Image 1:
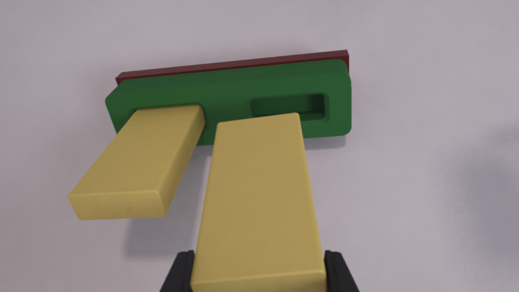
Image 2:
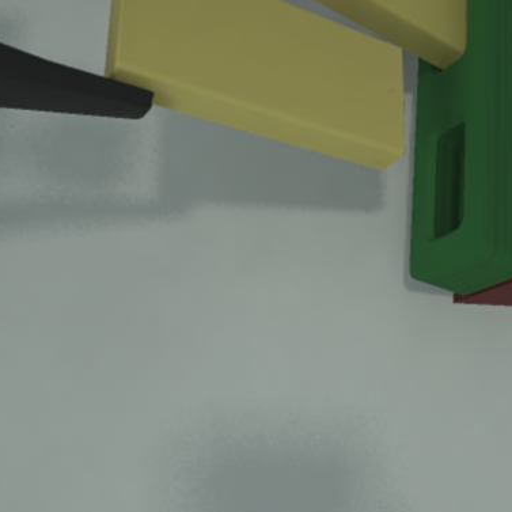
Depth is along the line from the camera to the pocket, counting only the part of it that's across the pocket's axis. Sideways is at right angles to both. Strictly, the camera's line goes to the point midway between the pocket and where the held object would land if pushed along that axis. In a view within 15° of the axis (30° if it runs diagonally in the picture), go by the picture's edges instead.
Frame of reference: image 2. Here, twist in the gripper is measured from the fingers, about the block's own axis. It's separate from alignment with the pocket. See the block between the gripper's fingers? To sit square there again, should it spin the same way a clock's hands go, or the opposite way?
It should spin the same way as a clock's hands, by 9°.

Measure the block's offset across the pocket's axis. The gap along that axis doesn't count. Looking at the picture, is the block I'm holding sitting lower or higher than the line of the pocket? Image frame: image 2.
higher

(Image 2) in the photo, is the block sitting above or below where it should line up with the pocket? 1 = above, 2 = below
1

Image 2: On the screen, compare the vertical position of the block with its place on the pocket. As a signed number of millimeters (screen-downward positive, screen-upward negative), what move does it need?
+12 mm

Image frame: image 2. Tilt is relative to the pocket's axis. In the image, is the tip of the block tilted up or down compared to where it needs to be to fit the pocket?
up
